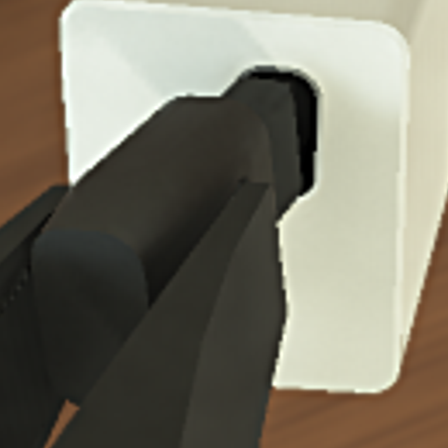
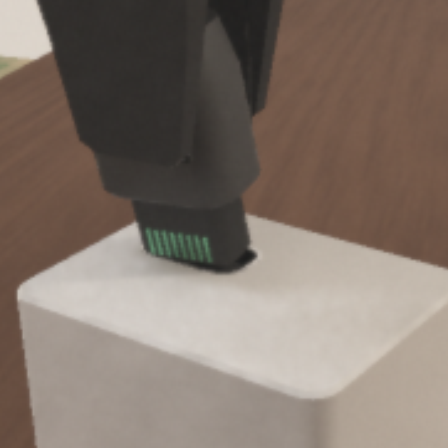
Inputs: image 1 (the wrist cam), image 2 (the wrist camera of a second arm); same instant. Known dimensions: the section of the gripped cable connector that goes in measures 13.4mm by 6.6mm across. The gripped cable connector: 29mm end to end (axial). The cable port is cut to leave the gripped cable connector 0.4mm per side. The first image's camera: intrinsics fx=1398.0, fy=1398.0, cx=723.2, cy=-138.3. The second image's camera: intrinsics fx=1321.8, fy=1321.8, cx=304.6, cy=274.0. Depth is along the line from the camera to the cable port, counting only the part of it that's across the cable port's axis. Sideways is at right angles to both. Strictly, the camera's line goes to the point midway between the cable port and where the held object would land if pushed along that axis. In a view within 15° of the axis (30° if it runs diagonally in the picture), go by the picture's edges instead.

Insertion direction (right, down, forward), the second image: [0.02, 0.89, 0.45]
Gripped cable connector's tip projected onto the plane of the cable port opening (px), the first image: (269,135)
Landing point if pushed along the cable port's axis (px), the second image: (197,253)
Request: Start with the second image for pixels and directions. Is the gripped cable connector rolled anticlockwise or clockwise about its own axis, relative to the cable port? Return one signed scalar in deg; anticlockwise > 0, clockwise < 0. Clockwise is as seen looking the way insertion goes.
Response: +6
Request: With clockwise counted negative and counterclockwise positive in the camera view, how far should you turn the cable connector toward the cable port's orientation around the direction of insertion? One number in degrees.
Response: -6°
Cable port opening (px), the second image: (201,250)
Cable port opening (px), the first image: (277,135)
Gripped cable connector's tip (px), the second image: (197,246)
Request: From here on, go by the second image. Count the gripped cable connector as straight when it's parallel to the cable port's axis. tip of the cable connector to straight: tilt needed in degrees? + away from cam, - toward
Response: -6°
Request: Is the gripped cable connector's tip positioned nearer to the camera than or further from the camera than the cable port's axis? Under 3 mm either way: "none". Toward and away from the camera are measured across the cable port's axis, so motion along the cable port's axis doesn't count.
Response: none
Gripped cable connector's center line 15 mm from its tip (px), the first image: (187,224)
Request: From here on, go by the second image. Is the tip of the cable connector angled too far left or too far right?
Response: Too far right
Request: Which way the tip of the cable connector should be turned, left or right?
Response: It should be turned to the left.
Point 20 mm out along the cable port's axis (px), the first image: (212,265)
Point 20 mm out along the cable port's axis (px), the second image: (192,93)
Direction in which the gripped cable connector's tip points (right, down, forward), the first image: [0.14, -0.29, 0.95]
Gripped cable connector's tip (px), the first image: (266,141)
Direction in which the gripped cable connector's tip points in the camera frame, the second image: [0.15, 0.82, 0.54]
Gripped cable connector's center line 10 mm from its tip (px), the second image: (180,174)
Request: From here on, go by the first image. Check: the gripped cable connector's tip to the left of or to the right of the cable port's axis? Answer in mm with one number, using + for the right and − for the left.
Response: -0.7
